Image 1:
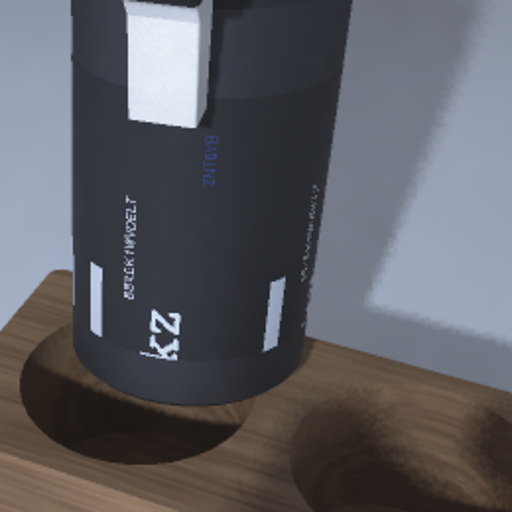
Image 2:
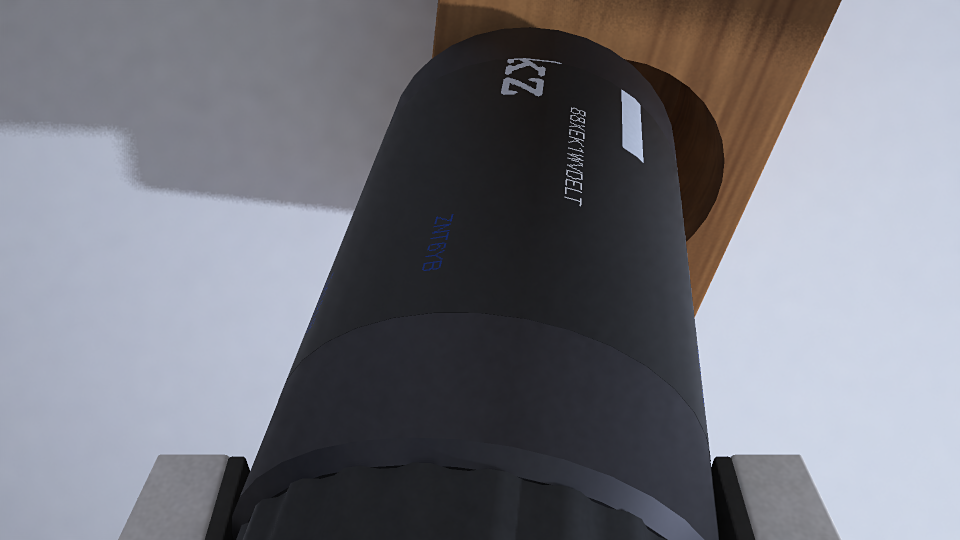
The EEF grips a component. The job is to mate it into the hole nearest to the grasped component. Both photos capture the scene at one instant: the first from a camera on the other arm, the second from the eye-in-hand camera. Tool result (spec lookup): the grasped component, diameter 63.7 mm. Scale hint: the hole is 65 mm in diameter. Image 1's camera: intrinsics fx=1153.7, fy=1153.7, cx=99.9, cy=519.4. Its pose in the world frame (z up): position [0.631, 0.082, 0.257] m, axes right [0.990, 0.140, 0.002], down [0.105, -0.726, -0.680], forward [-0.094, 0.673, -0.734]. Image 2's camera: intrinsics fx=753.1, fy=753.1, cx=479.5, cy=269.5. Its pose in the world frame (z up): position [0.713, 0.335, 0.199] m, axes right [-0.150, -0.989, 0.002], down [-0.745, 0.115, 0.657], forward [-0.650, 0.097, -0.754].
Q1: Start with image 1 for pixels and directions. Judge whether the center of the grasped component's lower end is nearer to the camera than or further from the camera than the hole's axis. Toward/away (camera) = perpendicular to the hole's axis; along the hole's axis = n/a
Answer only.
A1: further

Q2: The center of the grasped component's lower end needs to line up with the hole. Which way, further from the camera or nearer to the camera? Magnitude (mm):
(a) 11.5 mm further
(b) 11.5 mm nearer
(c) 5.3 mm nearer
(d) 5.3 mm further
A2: b

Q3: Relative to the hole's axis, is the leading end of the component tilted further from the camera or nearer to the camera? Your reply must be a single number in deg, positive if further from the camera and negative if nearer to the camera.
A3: -8

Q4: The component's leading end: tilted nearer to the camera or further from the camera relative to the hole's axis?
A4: nearer

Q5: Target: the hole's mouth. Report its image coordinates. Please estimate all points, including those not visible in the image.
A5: (137, 382)

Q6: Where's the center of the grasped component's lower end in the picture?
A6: (186, 346)

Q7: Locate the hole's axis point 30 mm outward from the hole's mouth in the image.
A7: (140, 292)

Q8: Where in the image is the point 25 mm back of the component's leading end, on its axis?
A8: (192, 265)

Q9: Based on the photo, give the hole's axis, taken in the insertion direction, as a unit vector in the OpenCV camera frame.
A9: [0.00, 0.68, 0.73]

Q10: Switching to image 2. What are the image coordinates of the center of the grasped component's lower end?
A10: (529, 157)

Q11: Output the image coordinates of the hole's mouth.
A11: (585, 184)

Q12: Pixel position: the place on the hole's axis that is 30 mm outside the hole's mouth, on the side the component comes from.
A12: (601, 266)

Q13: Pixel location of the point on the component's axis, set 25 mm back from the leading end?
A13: (519, 227)

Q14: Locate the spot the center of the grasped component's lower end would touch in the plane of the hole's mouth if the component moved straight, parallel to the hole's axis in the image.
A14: (528, 148)

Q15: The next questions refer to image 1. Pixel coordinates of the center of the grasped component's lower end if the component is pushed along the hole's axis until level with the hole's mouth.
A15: (185, 358)
